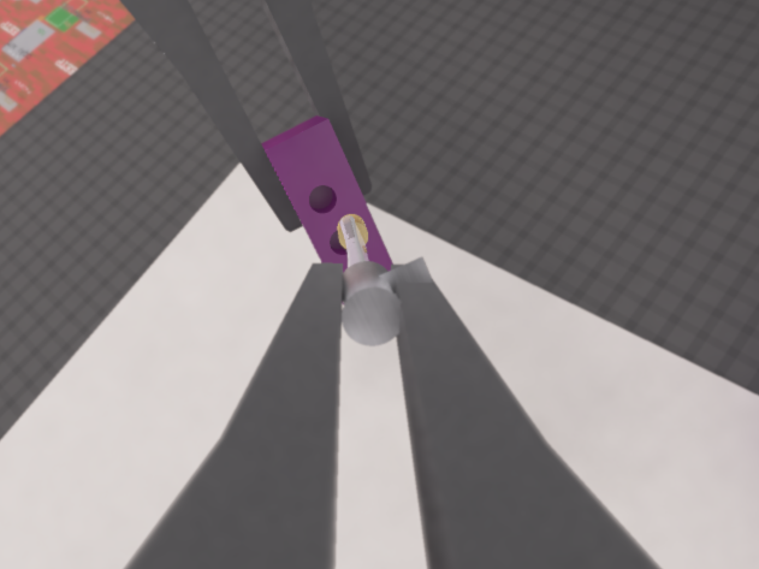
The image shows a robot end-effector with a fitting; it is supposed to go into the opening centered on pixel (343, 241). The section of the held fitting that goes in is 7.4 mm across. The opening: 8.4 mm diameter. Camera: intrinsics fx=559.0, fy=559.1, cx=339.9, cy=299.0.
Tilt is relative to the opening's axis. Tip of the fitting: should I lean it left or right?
Left.

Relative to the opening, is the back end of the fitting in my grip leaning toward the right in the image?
No

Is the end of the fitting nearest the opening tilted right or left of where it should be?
right

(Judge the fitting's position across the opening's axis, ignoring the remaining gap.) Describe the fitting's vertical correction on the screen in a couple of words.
Move it down

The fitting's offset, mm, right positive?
-2.0 mm
